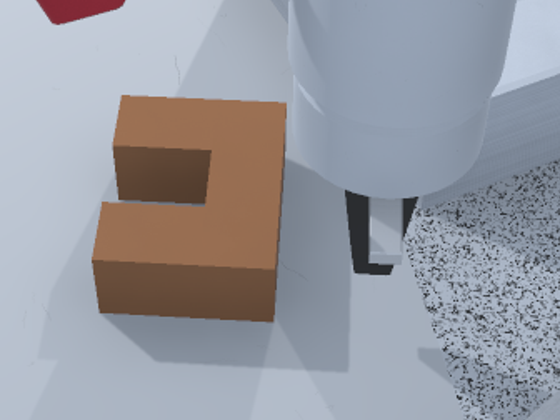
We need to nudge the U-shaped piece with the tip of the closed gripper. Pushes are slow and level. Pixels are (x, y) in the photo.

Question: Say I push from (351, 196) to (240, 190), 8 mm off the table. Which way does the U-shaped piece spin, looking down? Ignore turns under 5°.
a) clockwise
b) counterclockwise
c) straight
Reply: b
